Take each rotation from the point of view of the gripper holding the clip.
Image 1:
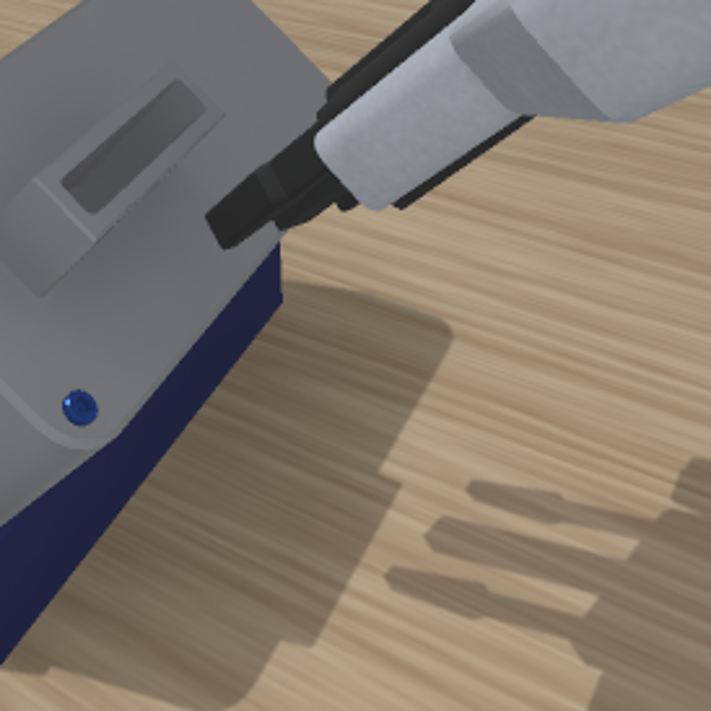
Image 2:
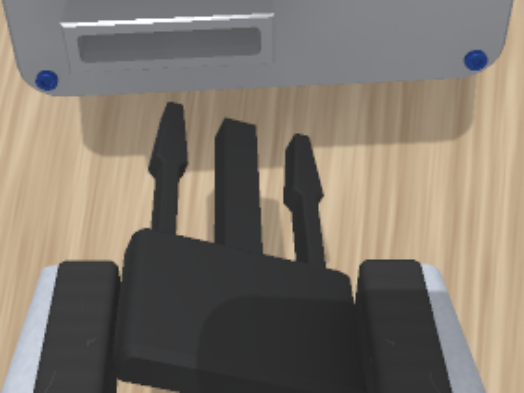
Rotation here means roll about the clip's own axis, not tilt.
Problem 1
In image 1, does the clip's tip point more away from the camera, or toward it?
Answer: Away
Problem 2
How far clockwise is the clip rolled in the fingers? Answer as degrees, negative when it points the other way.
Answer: +20
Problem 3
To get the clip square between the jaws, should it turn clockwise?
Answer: No
